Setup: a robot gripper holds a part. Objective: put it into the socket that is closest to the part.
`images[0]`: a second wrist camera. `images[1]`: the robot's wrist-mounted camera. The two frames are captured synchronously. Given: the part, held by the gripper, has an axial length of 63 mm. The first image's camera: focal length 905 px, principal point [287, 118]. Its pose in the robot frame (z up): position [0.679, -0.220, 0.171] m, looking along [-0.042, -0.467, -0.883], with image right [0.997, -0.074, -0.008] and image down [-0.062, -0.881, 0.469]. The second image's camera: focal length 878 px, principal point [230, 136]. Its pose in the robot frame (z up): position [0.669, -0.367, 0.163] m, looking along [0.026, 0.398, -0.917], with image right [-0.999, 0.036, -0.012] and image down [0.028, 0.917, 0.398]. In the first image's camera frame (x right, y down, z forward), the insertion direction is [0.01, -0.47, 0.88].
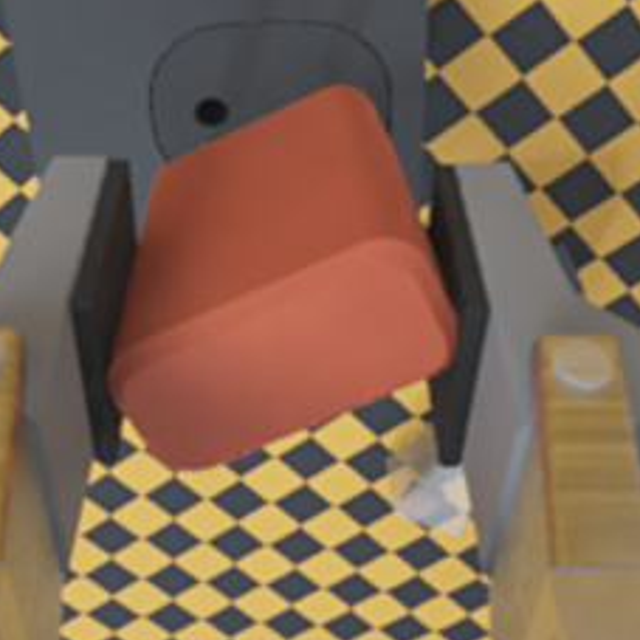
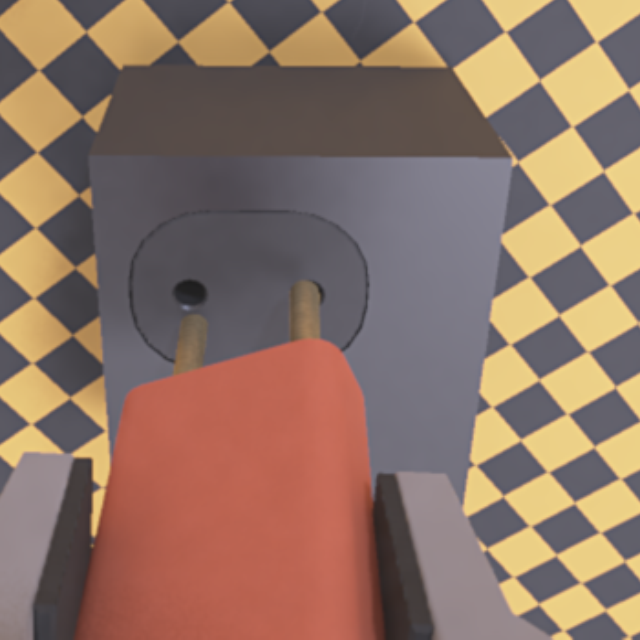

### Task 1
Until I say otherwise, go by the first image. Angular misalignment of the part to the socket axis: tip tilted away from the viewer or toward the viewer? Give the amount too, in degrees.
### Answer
6.9° away
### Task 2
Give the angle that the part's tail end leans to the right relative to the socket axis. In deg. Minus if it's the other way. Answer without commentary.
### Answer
2.2
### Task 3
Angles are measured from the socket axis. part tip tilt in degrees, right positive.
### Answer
-2.2
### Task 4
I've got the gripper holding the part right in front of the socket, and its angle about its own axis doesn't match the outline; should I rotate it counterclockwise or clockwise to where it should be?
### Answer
Rotate it 23.9° clockwise.
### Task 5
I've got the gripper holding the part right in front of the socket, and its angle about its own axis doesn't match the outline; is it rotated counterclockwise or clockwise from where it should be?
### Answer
It's rotated 23.9° counterclockwise from where it should be.
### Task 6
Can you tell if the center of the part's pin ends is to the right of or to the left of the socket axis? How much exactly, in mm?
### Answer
0.0 mm
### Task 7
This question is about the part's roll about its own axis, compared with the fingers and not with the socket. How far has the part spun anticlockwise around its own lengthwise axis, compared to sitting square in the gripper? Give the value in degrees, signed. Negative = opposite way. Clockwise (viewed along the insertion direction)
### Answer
27.0
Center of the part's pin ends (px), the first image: [270, 120]
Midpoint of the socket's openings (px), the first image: [270, 112]
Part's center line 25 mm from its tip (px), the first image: [274, 190]
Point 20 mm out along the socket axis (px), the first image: [267, 178]
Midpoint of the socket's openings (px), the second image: [248, 295]
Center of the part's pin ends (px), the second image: [248, 306]
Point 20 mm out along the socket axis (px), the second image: [249, 375]
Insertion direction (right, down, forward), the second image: [0.01, -0.40, 0.92]
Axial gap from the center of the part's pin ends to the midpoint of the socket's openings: 3.0 mm
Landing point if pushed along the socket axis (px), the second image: [248, 295]
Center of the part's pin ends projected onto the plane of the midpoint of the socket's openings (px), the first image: [271, 112]
